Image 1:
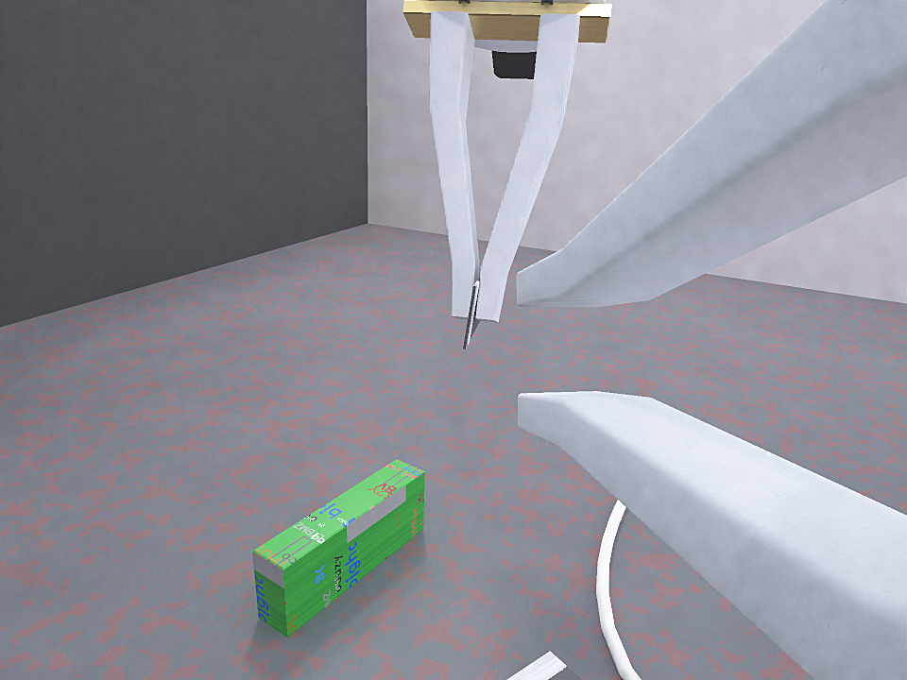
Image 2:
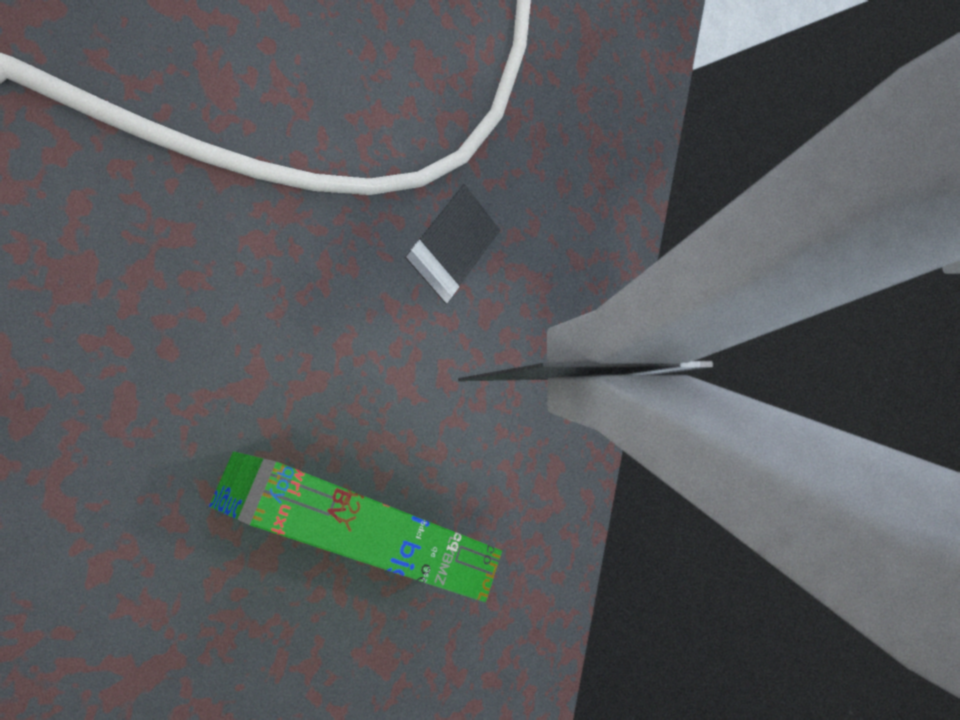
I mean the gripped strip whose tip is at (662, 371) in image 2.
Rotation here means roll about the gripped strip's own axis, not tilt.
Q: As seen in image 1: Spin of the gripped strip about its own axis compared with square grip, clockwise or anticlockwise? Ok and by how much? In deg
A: 6° clockwise

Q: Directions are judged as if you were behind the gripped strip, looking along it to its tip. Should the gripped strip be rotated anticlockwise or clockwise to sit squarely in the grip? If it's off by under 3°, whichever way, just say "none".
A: clockwise

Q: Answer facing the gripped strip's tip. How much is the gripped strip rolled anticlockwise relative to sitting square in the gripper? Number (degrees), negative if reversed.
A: -6

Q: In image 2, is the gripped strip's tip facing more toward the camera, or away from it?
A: away

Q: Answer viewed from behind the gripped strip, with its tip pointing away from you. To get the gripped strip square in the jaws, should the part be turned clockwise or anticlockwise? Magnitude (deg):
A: 6° clockwise
